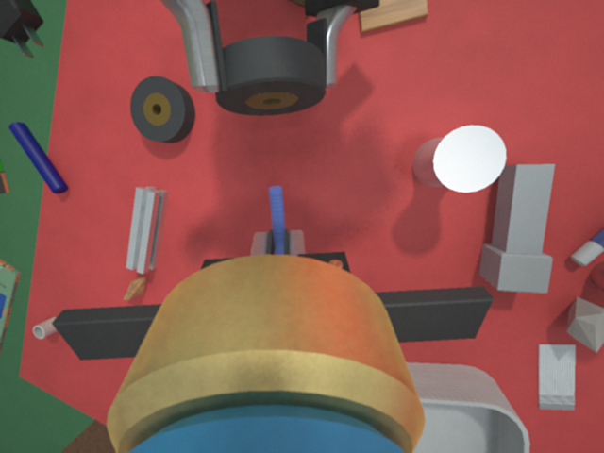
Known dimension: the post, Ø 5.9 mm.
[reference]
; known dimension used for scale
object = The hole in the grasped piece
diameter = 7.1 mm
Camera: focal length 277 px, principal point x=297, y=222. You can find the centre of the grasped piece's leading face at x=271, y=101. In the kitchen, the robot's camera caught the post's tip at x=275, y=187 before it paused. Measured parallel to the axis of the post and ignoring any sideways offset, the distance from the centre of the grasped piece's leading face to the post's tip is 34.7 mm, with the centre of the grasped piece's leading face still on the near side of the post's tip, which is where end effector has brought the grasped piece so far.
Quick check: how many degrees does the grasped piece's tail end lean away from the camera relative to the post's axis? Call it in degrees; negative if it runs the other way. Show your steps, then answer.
If it were straight, the grasped piece would be seen about 90° from end-on
It's seen about 107° from end-on
Its tail end leans 107 - 90 = 17° away from the camera, so its leading end points towards the camera
So: +17
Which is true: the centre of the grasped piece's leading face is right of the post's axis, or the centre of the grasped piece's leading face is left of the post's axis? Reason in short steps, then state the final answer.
Leading end at x=271, y=101, post at x=275, y=187
Gap along the axis ≈ 34.7 mm
Pushed straight on, it lands at x=279, y=189
Its miss has a component of 3.5 px right
Scale that way ≈ 2.3 px/mm
Offset = 3.5 / 2.3 = 1.5 mm
So: Right
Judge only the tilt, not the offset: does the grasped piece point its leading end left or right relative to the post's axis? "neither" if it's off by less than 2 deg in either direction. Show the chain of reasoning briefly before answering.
Leading end at x=271, y=101
10 mm back along its center line: x=269, y=74
If it were straight, that would be at x=269, y=71
The difference has a component of 0.4 px left
At about 2.69 px/mm, that's 0.4 / 2.69 = 0.1 mm
Its tail end leans asin(0.1 / 10) = 1° that way, so its leading end points right
So: neither
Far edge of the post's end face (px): x=275, y=186
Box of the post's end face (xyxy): [268, 186, 282, 190]
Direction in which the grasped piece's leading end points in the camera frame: [0.09, 0.99, 0.12]
